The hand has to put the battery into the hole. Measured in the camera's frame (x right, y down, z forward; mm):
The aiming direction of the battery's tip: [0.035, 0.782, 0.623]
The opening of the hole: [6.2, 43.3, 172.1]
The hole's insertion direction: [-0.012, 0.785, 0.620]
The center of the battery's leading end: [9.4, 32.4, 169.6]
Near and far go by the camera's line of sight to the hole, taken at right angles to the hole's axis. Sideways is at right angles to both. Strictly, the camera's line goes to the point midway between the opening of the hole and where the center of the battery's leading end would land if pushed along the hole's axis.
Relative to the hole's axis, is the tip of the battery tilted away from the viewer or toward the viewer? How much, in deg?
0°
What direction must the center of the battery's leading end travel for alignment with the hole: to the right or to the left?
left
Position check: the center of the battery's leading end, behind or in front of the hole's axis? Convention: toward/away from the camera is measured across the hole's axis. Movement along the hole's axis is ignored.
behind
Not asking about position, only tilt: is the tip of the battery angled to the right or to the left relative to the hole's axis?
right
